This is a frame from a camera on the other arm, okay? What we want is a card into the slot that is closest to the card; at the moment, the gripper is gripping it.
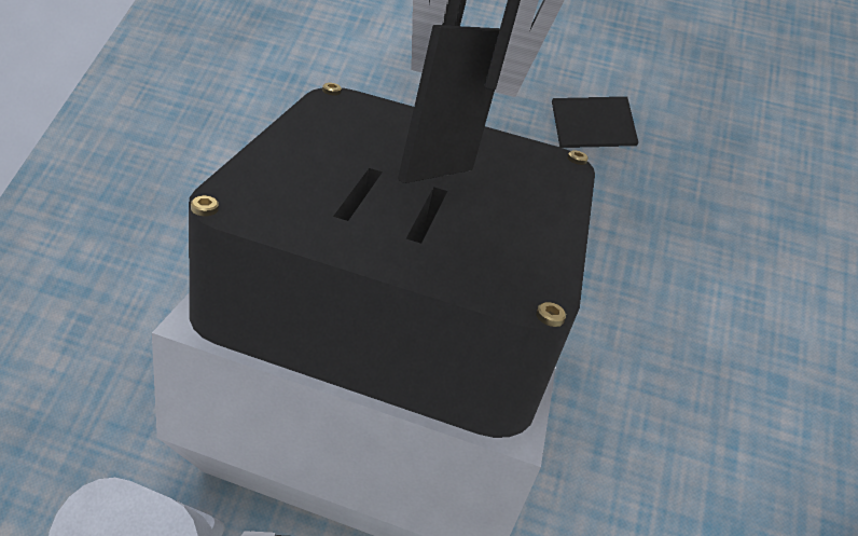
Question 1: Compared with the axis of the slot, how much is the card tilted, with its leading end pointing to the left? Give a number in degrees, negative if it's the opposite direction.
+1

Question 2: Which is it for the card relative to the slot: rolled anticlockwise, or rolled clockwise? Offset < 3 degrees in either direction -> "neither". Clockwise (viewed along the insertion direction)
clockwise

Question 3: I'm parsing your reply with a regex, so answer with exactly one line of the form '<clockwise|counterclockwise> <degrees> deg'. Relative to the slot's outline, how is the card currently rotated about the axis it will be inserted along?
clockwise 28 deg

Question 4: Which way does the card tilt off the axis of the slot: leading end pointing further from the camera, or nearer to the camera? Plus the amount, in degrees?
9 degrees nearer

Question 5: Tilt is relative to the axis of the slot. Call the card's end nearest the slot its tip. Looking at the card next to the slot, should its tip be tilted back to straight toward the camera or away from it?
Its tip should be tilted back away from the camera.

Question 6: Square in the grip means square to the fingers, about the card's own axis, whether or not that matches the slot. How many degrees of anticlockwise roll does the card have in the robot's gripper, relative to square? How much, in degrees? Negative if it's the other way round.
-31

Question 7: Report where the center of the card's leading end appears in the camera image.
[436, 175]

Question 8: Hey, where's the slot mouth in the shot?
[428, 213]

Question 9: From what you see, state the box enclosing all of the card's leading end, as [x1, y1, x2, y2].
[397, 167, 472, 183]

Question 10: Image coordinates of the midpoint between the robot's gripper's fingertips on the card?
[466, 78]

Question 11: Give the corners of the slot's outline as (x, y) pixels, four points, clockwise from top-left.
[433, 186], [447, 191], [421, 243], [405, 238]

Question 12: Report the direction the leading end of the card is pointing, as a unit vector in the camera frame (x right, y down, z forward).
[-0.21, 0.87, 0.45]

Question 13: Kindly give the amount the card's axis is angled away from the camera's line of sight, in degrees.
71

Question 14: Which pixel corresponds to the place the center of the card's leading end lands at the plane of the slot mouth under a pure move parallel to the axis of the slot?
[428, 213]

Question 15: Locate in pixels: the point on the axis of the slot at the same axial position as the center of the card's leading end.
[436, 175]
